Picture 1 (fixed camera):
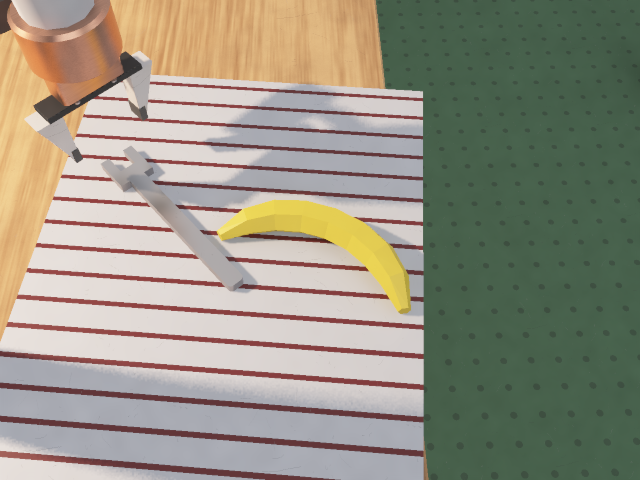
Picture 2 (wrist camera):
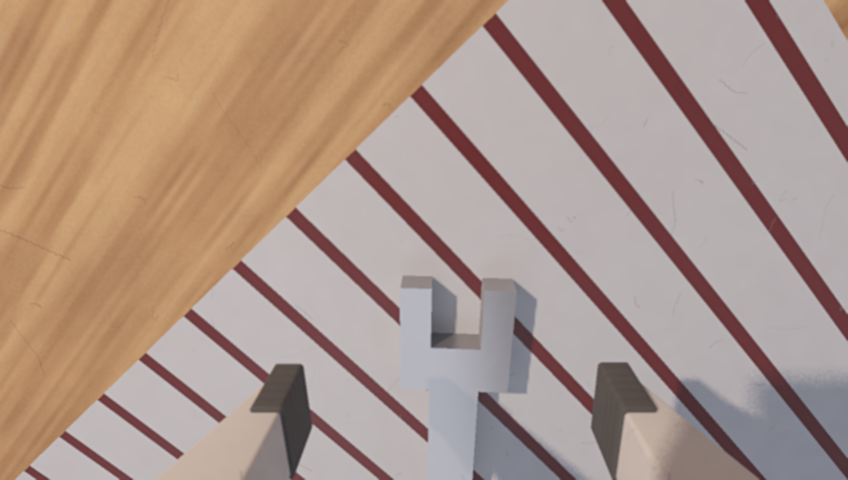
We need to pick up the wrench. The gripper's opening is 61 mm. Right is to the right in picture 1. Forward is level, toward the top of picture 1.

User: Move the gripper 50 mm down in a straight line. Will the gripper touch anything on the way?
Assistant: Yes
